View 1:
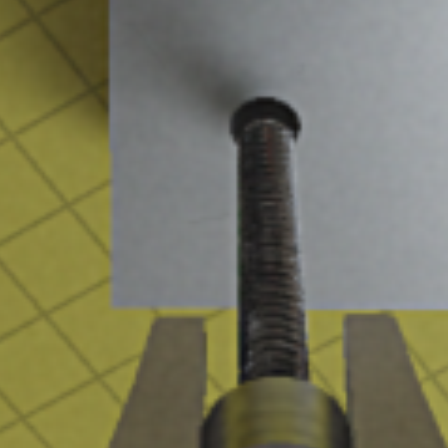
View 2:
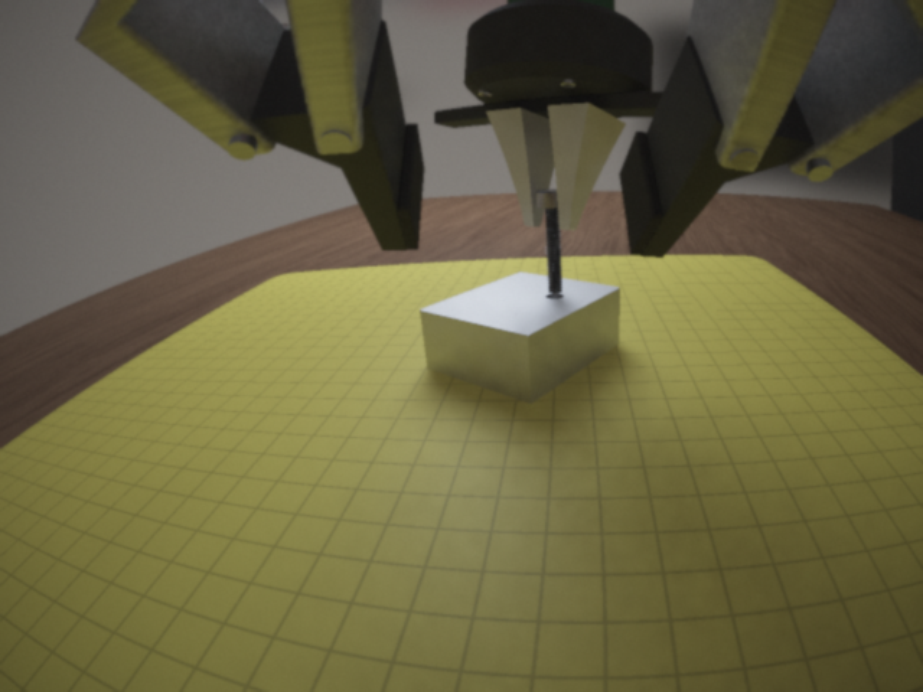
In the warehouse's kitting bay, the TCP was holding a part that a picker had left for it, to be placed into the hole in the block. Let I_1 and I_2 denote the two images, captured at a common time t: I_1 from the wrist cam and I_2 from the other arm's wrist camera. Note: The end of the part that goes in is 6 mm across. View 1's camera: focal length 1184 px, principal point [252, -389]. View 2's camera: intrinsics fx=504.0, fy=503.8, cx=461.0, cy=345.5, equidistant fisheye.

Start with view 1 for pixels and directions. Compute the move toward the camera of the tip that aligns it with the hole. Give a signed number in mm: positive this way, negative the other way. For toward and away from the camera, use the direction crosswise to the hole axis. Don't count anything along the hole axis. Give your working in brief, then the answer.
View 1: tip at [265, 142], hole at [265, 127]
View 2: tip at [555, 291], hole at [554, 296]
Let g be the gap along the axis, d the offset away from view 1's camera, and s the offset to the right in view 1
s ≈ 0.0 mm
In view 1 it looks 1.4 mm out along the axis: 0.62 g + 0.79 d = 1.4
In view 2 it looks 1.7 mm out along the axis: 0.96 g + 0.25 d + 0.15 s = 1.7
Solving: g = 1.6 mm, d = 0.5 mm
=> 0.5
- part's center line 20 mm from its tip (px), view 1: [271, 299]
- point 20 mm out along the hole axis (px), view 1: [271, 278]
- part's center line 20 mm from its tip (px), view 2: [553, 240]
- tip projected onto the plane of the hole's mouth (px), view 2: [555, 295]
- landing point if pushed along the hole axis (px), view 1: [265, 131]
